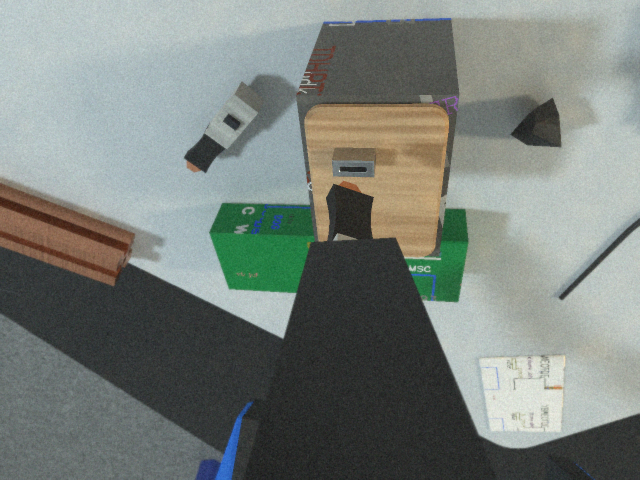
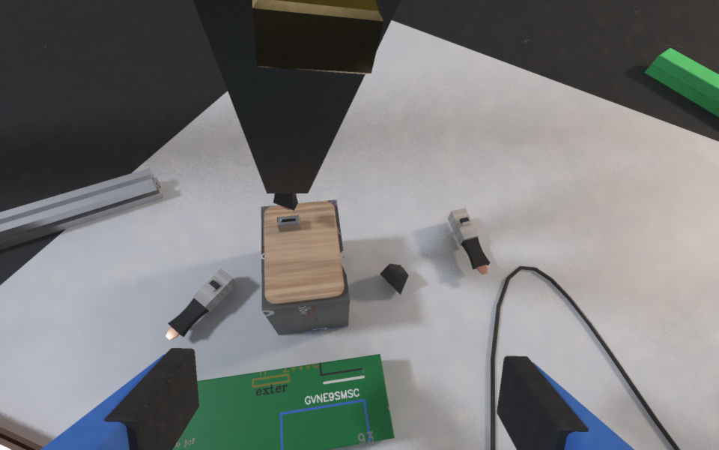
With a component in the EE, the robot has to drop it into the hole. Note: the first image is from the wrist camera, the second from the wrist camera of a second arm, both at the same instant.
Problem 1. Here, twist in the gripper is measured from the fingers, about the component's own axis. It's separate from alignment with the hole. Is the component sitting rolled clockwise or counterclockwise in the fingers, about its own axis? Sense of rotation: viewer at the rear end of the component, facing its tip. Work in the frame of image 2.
clockwise

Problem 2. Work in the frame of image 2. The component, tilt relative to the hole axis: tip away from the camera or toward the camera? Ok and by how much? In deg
3° away

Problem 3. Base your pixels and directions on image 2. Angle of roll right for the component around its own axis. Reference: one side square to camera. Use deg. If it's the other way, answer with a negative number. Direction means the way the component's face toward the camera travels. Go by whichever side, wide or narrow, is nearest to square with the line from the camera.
-26

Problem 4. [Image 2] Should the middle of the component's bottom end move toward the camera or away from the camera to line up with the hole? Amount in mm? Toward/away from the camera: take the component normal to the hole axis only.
1.6 mm toward

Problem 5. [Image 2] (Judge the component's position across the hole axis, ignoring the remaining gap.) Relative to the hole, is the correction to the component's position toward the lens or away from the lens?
Toward the lens

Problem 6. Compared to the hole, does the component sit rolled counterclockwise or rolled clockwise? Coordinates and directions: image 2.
clockwise

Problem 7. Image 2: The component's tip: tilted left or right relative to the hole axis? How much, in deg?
6° left
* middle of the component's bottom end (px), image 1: (349, 183)
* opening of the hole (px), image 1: (353, 169)
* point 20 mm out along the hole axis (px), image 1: (344, 222)
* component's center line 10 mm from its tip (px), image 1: (349, 211)
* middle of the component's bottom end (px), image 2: (286, 208)
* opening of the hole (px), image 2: (288, 220)
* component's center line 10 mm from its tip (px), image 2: (285, 196)
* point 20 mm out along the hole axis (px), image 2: (282, 196)
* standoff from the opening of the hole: 7.7 mm
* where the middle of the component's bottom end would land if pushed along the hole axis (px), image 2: (288, 217)
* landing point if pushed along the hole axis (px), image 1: (352, 164)
